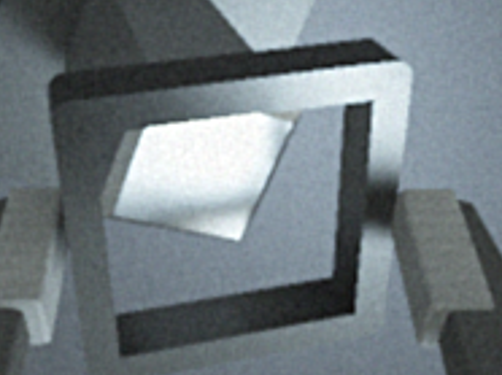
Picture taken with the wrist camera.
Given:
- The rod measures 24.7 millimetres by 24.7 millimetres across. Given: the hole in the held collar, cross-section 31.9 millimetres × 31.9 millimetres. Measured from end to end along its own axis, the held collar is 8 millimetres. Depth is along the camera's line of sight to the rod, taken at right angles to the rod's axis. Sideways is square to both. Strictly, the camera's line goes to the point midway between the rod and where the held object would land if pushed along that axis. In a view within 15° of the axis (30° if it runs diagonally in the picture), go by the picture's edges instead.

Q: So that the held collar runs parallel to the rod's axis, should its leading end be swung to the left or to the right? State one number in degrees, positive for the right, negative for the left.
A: -1
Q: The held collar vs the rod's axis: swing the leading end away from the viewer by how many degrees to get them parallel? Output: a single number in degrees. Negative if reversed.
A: -1
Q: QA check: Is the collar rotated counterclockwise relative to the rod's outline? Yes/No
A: Yes
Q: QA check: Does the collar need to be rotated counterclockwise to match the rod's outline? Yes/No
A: No
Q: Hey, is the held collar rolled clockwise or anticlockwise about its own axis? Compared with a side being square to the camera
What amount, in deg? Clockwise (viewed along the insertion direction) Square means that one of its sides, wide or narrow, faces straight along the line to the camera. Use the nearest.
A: Clockwise, 20 deg
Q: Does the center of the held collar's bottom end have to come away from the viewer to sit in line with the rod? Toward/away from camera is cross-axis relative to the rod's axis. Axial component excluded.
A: Yes
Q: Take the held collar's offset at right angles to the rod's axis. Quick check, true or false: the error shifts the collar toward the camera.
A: True
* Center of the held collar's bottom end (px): [223, 199]
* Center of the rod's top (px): [202, 169]
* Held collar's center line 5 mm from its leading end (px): [233, 220]
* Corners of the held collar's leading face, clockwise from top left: [44, 73], [381, 35], [357, 294], [84, 344]
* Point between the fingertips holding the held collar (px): [231, 208]
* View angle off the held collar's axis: 35 deg
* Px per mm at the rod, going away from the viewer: 5.7
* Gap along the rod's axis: 12.2 mm
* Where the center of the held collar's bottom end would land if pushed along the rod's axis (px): [200, 154]
